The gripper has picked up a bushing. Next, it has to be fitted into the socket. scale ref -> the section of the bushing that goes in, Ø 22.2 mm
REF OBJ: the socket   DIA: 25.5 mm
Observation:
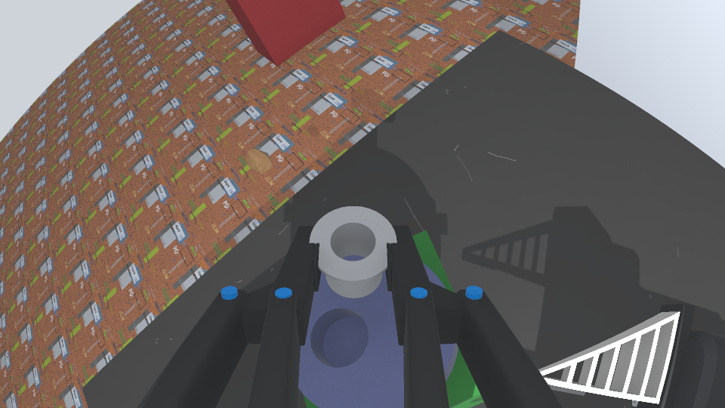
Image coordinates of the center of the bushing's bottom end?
(354, 272)

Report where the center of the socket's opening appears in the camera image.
(338, 337)

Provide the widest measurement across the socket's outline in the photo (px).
61 px

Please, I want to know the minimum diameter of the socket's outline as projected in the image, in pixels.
56 px

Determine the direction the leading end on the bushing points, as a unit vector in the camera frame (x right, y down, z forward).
[0.00, 0.59, 0.81]

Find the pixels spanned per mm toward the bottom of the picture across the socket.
2.3

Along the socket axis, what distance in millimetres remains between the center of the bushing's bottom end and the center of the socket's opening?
15.4 mm

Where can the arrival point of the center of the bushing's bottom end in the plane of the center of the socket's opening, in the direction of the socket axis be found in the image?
(365, 284)

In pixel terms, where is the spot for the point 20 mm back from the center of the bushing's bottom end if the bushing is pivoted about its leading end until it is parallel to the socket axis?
(336, 252)

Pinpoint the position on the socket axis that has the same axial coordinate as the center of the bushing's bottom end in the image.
(324, 329)

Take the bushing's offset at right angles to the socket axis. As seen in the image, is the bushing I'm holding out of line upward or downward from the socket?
upward

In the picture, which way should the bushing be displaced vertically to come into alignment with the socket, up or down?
Down

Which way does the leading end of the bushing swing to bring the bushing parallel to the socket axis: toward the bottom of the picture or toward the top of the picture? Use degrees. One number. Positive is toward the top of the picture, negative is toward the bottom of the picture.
6

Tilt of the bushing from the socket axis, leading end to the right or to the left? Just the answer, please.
Left

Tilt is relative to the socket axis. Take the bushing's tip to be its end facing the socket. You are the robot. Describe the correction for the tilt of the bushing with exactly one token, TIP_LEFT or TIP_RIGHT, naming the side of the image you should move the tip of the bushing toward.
TIP_RIGHT
